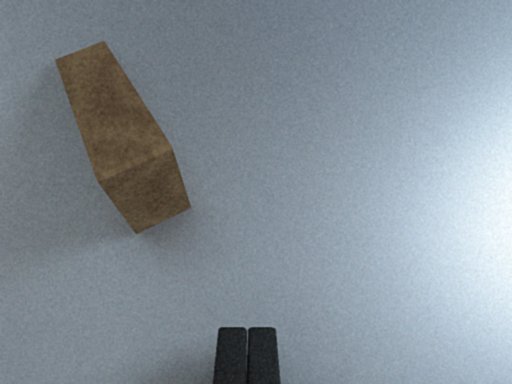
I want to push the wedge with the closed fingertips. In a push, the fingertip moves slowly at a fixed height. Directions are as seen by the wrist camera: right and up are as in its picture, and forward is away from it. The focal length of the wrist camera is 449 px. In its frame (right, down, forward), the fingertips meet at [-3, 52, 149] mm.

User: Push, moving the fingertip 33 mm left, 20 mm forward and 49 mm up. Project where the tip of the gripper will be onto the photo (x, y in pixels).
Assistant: [159, 201]

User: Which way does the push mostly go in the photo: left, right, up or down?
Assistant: up

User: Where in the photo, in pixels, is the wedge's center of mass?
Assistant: [121, 135]

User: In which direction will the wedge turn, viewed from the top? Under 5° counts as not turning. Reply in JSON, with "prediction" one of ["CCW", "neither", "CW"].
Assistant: {"prediction": "neither"}

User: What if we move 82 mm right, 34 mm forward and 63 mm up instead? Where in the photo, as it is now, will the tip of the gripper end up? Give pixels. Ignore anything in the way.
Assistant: [449, 166]
